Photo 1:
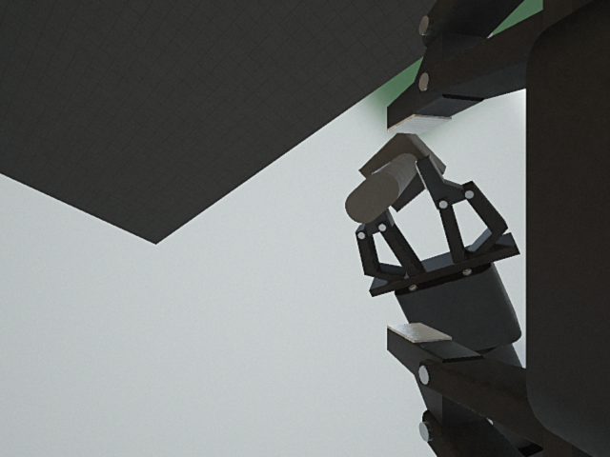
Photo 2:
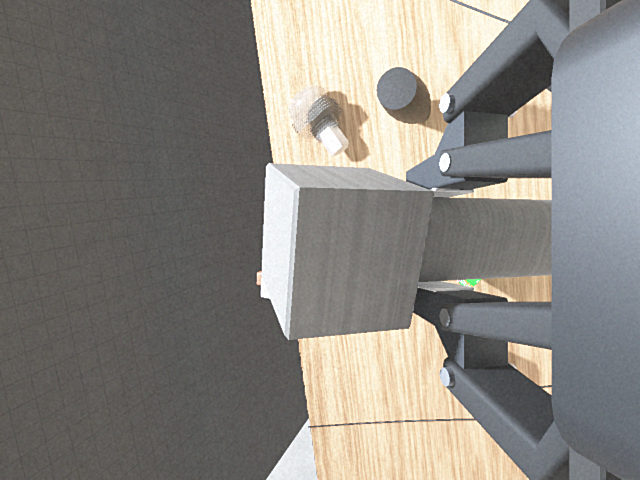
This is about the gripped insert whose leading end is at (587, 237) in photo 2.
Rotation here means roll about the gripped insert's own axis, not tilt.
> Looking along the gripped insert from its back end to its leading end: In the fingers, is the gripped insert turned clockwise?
yes

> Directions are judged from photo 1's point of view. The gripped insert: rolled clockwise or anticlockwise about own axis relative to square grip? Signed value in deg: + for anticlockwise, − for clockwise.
18

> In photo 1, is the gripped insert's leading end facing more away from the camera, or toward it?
toward

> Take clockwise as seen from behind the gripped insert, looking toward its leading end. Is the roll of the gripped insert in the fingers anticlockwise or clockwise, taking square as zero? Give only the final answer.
clockwise
